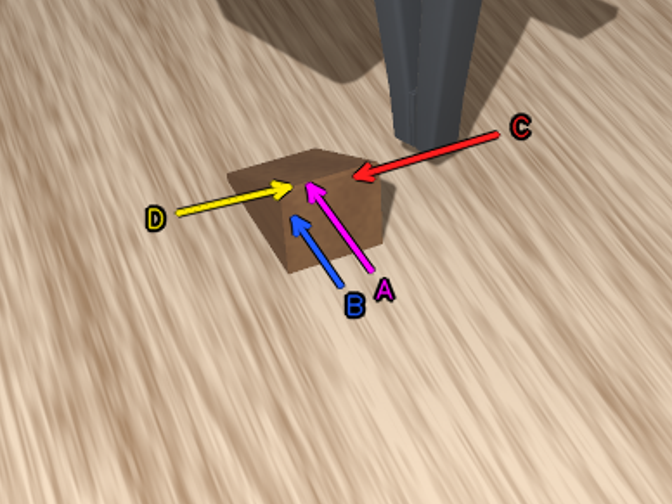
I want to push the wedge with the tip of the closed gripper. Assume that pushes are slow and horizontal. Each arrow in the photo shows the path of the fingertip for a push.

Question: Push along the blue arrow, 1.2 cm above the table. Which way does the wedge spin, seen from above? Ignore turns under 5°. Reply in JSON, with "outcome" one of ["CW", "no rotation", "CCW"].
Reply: {"outcome": "CW"}
